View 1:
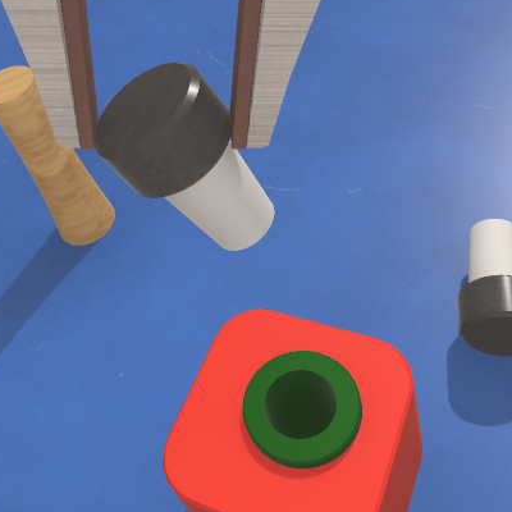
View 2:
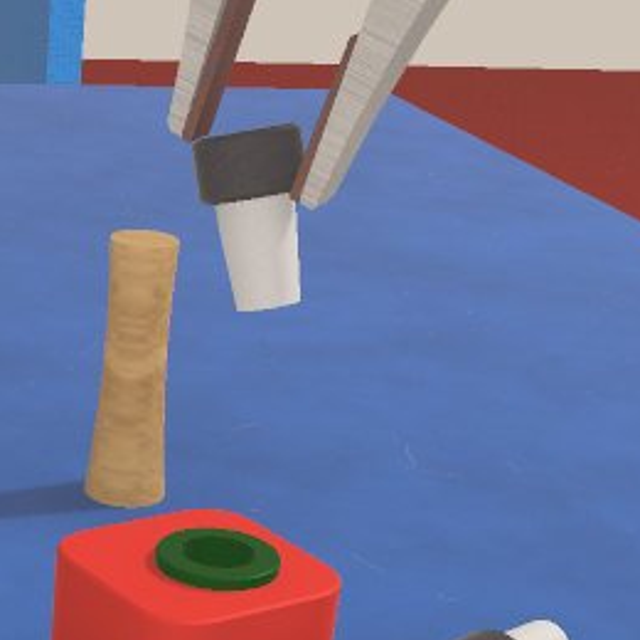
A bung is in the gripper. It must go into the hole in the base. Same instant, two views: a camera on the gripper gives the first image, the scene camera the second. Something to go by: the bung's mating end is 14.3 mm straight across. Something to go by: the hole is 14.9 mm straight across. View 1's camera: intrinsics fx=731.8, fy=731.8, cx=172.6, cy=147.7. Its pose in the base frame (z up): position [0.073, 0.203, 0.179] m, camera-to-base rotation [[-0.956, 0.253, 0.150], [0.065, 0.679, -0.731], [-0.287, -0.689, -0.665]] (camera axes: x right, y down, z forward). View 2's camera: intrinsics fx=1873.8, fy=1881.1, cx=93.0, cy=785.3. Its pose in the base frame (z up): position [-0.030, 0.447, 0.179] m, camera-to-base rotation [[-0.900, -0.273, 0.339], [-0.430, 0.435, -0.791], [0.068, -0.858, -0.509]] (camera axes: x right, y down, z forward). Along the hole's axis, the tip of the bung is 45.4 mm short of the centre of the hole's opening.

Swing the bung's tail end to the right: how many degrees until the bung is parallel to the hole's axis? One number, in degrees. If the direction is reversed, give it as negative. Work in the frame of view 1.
16.5
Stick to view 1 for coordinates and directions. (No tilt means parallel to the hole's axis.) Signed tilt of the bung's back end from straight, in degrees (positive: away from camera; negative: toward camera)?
+7.4°
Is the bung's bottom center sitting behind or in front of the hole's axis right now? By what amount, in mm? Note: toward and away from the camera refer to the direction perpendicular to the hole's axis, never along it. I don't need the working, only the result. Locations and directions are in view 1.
Behind, 11.7 mm
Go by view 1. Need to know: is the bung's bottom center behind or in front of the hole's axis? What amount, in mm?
Behind, 11.7 mm
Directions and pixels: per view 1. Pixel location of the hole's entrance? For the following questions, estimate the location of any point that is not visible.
(300, 403)
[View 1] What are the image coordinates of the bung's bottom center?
(244, 222)
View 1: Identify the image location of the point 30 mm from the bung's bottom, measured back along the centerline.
(145, 109)
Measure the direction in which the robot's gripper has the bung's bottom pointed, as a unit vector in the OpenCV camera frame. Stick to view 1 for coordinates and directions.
[0.56, 0.64, 0.53]
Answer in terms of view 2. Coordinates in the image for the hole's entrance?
(218, 551)
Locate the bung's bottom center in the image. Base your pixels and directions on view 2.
(268, 305)
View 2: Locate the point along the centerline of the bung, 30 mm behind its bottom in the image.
(246, 137)
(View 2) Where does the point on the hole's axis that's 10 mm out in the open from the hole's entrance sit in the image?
(223, 503)
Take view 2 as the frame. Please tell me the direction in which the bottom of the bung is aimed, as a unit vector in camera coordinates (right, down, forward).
[0.17, 0.93, 0.32]
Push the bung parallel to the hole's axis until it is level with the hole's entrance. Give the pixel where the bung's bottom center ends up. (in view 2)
(242, 532)
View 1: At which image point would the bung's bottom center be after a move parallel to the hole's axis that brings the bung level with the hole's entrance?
(290, 352)
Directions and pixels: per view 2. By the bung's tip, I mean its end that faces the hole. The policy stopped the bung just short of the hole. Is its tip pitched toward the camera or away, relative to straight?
Its tip is pitched toward the camera.
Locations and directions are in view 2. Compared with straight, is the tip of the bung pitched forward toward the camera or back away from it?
The tip is pitched forward toward the camera.
